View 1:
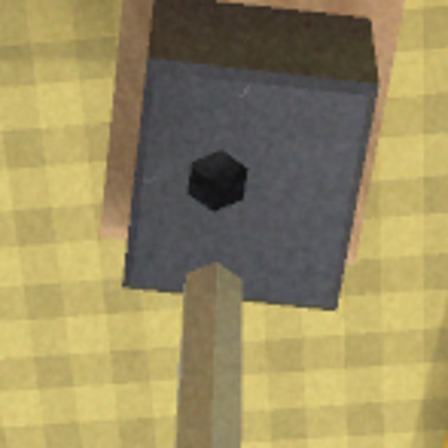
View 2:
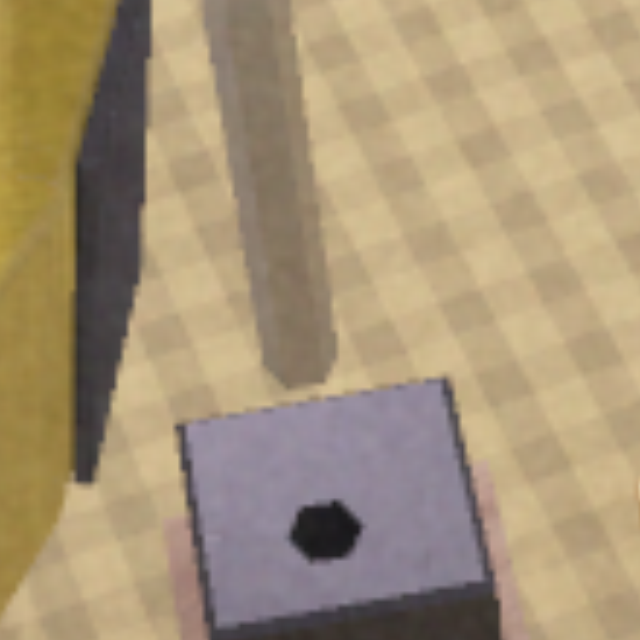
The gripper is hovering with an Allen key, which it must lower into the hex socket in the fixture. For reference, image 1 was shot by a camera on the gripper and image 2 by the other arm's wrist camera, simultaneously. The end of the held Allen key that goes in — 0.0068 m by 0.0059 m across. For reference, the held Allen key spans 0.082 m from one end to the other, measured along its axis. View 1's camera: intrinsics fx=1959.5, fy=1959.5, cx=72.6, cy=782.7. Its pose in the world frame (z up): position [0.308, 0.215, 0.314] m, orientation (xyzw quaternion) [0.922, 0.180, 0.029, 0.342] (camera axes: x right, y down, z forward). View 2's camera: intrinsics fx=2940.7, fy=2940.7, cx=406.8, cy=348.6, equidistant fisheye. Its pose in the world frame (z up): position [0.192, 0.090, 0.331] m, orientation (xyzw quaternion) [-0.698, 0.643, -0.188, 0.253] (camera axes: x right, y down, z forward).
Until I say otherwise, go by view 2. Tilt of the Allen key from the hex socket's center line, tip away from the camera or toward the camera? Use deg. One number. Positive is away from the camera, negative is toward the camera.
0.0
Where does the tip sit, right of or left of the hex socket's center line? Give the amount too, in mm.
right, 0.2 mm
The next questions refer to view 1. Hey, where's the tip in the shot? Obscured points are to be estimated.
(212, 290)
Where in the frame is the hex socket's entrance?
(217, 181)
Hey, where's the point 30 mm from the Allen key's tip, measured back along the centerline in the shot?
(207, 434)
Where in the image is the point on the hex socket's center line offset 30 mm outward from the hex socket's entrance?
(213, 298)
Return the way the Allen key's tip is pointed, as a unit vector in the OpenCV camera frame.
[0.07, -0.64, 0.76]
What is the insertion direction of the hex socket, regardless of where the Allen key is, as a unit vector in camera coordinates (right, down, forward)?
[0.07, -0.64, 0.76]
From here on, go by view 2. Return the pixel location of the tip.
(301, 362)
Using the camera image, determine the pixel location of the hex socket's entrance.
(325, 531)
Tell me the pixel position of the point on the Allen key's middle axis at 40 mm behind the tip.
(254, 58)
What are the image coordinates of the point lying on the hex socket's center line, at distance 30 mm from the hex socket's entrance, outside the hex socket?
(296, 345)
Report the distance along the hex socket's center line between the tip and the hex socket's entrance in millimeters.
27.6 mm
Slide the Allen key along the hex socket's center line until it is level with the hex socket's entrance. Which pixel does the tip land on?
(328, 532)
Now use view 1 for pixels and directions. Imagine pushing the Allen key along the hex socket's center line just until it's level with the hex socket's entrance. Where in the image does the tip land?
(215, 182)
